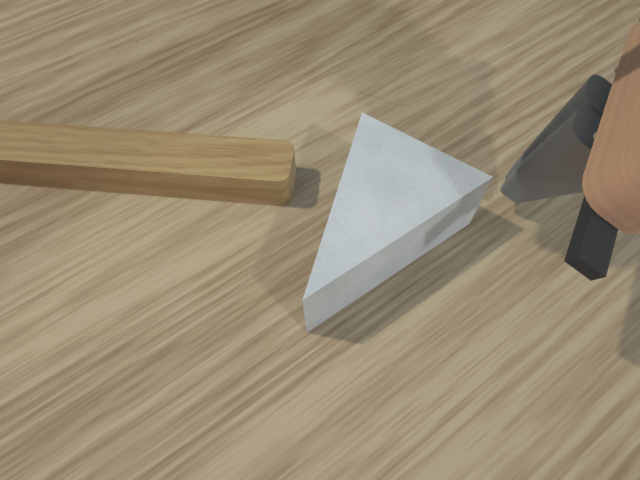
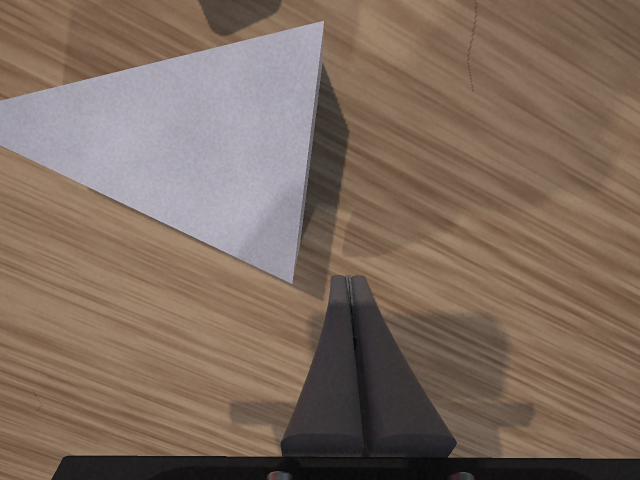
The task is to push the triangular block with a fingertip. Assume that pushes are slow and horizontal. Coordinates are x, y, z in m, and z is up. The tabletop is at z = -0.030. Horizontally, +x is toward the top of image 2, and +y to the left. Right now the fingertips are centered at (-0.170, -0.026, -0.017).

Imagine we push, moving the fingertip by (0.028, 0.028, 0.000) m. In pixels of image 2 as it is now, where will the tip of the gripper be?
(263, 205)

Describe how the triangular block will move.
It slides, and turns clockwise by about 5° (seen from above).

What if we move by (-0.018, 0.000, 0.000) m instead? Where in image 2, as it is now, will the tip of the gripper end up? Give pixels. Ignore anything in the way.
(346, 329)
